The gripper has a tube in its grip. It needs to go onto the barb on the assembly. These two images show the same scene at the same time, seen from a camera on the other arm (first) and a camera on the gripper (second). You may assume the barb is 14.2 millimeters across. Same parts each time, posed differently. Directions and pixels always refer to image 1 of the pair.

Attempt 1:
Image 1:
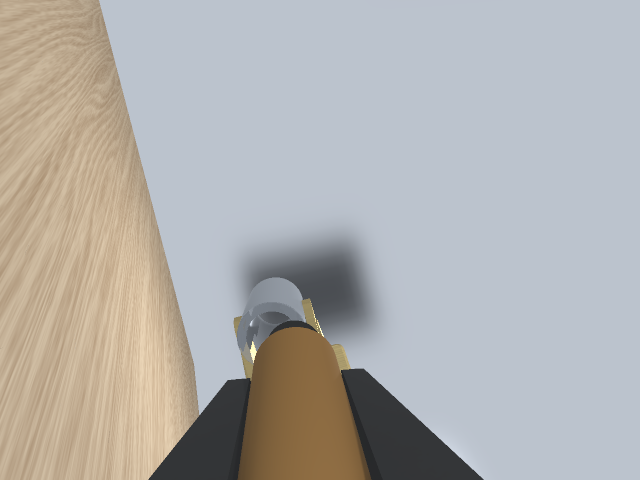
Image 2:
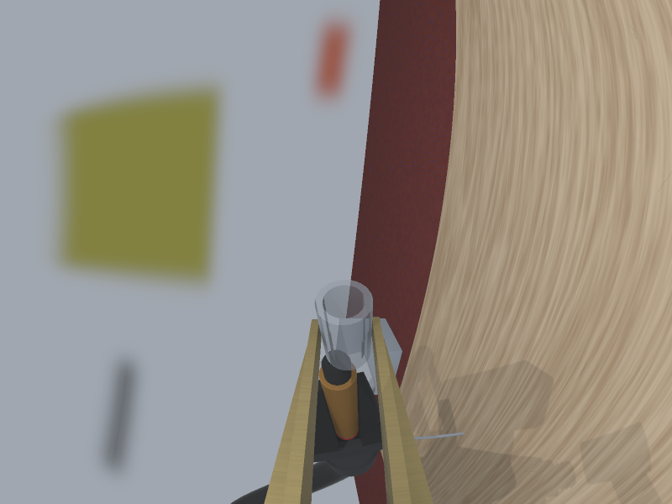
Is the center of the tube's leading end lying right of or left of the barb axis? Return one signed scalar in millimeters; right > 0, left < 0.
-5.8

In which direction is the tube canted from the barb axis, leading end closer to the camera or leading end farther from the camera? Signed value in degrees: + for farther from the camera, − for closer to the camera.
-3
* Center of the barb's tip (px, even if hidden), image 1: (293, 341)
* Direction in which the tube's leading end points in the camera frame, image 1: [0.05, 0.10, -0.99]

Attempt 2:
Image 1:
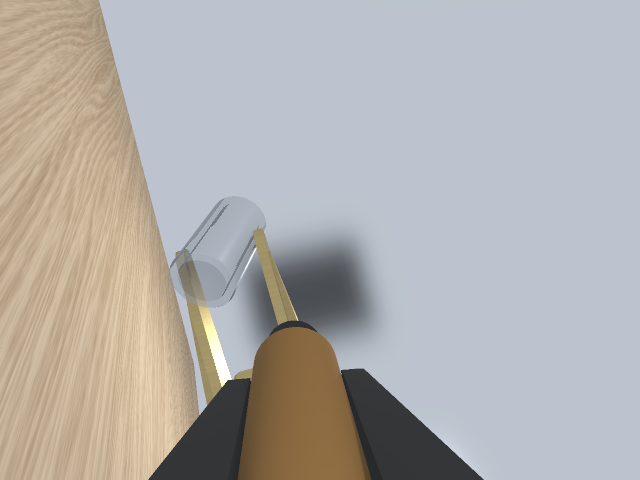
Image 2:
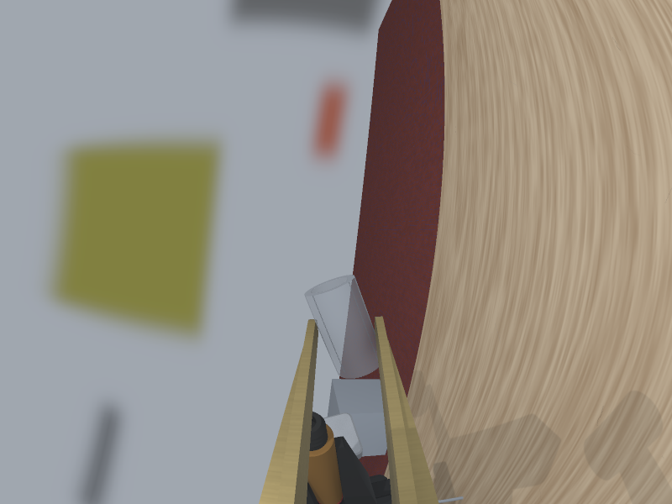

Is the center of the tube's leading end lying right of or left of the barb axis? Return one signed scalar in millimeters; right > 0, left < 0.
-28.2

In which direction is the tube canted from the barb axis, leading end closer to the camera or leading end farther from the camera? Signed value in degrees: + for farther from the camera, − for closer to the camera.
25
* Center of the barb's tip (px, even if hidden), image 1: (293, 341)
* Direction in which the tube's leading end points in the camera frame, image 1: [-0.16, 0.51, -0.84]

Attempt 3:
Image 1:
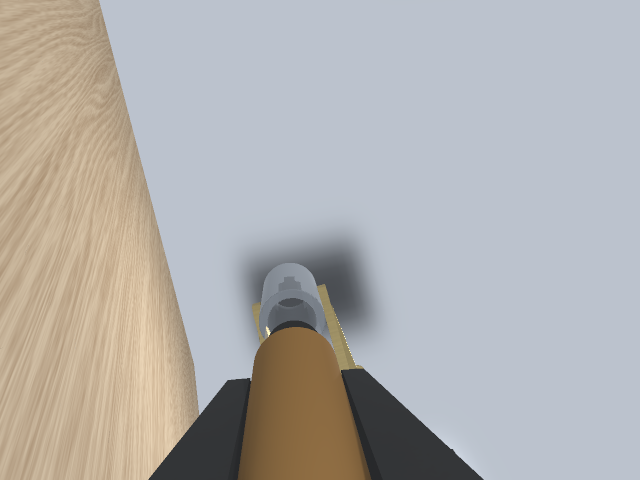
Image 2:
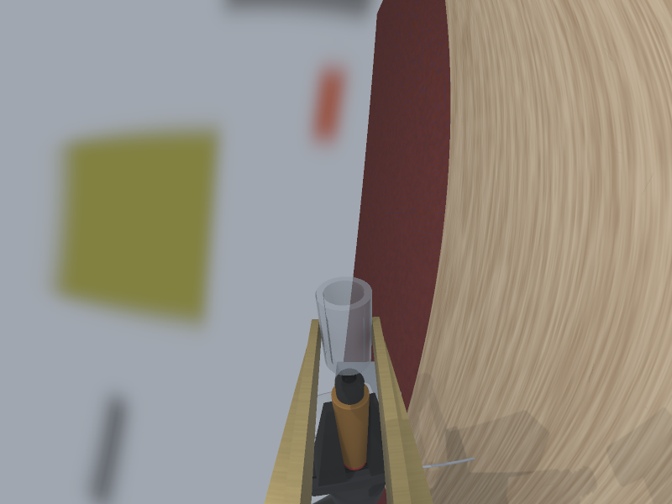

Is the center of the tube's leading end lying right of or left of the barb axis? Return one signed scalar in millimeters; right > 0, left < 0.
0.0

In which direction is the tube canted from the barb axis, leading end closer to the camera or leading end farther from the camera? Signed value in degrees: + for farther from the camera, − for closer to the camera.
0
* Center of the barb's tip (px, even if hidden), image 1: (293, 341)
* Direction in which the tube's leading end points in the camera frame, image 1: [0.06, 0.16, -0.98]

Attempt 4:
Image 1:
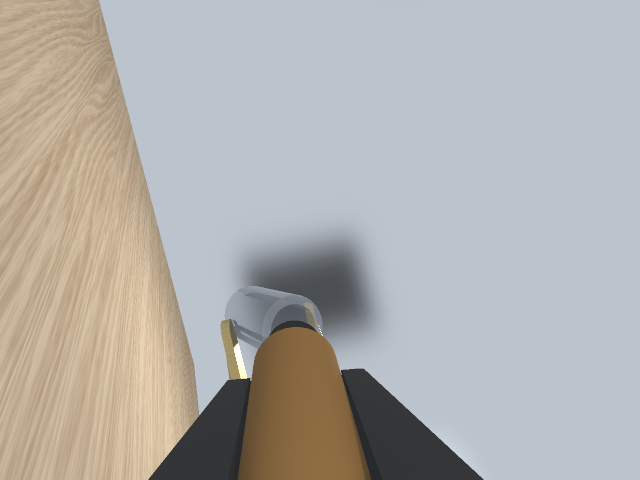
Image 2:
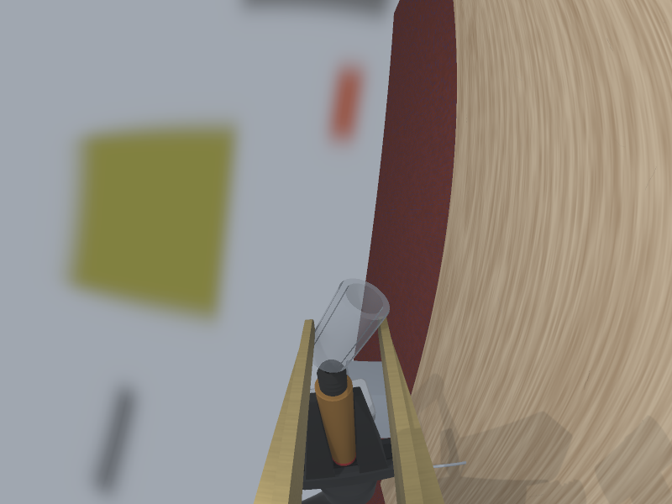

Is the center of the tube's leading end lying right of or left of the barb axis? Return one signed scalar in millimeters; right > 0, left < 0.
0.3

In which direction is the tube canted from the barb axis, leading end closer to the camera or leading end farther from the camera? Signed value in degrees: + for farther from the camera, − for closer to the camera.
-9
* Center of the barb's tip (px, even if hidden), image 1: (293, 341)
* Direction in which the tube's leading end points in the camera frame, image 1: [0.47, -0.02, -0.88]

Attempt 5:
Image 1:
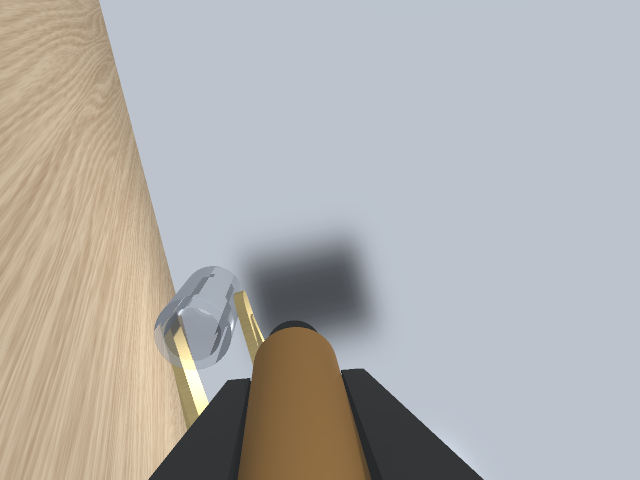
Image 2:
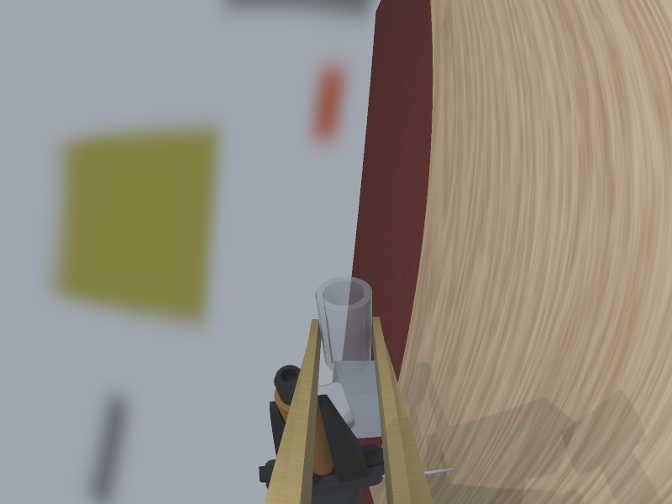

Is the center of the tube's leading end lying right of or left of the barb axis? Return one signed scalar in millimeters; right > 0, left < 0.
-26.0

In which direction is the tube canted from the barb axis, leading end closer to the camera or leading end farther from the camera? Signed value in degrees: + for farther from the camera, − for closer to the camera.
0
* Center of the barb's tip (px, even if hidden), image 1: (293, 341)
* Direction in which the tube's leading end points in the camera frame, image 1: [0.06, 0.16, -0.98]

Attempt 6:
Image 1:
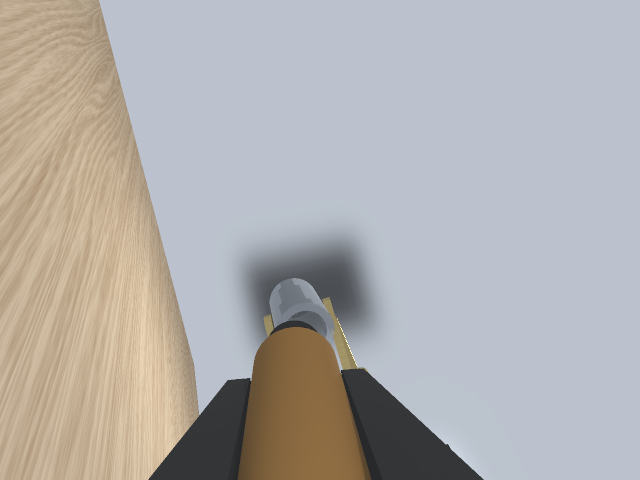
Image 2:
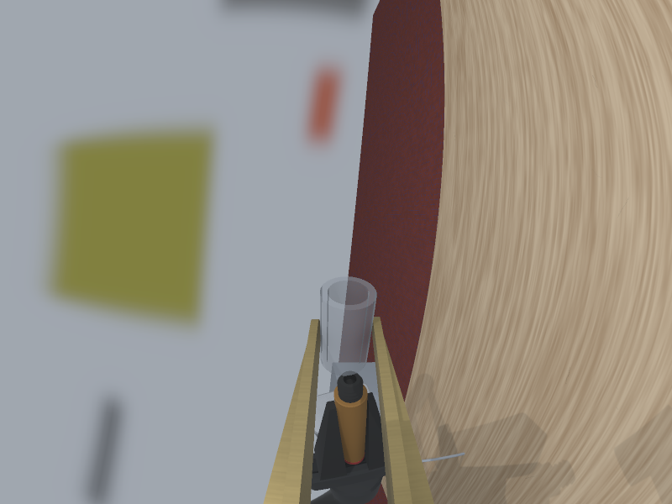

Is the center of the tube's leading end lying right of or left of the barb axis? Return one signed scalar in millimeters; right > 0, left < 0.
3.9

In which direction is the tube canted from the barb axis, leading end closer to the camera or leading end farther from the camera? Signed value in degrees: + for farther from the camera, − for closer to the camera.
-1
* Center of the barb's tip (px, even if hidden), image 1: (293, 341)
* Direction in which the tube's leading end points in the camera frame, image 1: [0.15, 0.14, -0.98]
